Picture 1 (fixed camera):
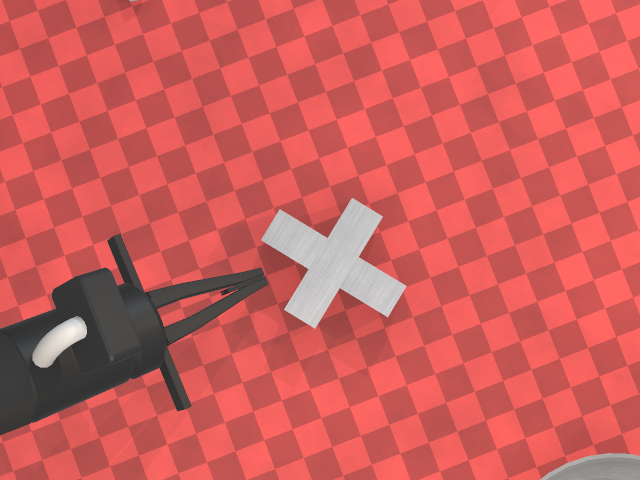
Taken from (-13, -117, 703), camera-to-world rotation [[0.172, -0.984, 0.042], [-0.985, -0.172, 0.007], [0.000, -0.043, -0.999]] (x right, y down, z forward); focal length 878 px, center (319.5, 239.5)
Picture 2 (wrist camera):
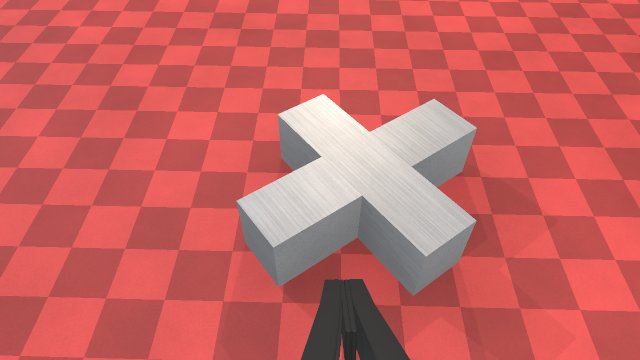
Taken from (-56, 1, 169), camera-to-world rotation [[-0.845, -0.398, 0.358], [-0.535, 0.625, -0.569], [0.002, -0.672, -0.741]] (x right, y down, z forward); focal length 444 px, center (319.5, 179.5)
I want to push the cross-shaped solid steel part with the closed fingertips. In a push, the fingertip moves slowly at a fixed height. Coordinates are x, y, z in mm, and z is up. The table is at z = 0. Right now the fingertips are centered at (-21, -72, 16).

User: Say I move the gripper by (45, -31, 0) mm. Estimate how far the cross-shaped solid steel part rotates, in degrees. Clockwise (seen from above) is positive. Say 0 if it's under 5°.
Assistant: 28

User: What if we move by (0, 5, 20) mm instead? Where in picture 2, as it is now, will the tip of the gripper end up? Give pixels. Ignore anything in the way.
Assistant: (338, 277)

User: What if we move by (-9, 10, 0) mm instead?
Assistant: (351, 327)
